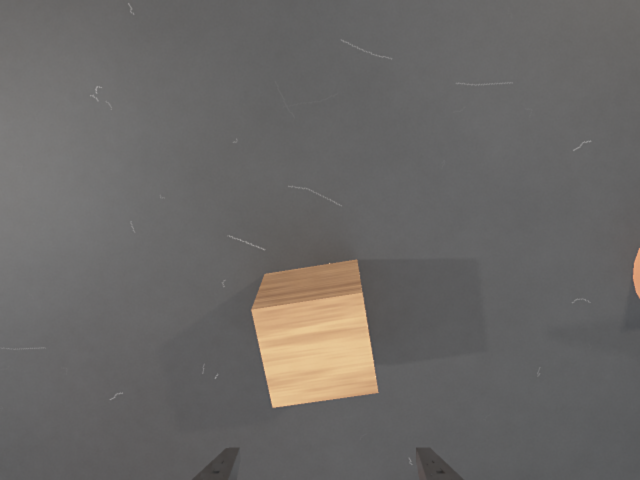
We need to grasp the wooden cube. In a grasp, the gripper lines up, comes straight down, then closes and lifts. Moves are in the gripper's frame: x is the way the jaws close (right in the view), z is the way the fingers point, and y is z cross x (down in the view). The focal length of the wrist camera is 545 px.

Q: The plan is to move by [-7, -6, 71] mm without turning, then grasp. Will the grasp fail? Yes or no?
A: No

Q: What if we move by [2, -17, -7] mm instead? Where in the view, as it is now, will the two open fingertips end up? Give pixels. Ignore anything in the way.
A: [239, 415] and [428, 414]

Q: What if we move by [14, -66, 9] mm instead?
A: [283, 229] and [469, 226]
